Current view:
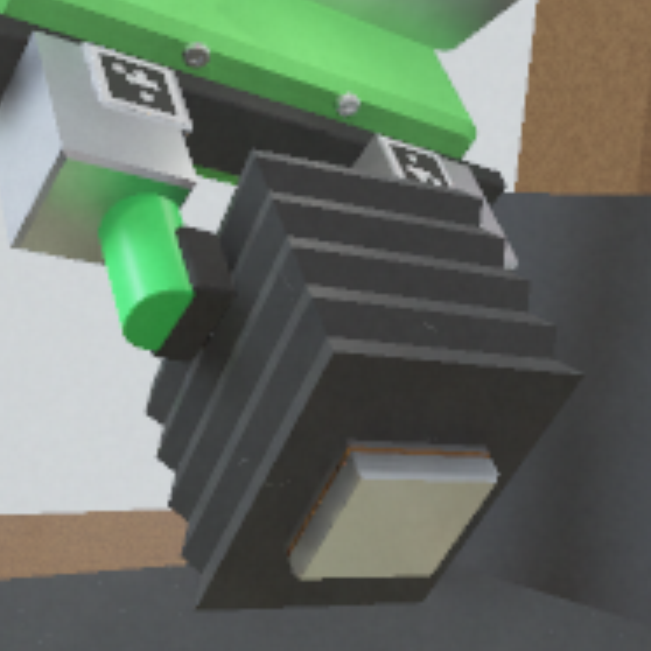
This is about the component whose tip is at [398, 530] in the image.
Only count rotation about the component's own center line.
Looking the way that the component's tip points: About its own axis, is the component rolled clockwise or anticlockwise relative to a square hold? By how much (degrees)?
Clockwise, 7 deg
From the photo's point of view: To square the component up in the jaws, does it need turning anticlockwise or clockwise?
Clockwise
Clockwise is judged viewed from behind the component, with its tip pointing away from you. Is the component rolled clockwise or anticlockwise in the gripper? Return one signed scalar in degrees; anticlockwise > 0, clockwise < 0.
-7
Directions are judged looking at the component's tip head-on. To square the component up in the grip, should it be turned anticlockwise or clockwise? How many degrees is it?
Clockwise, 7 deg
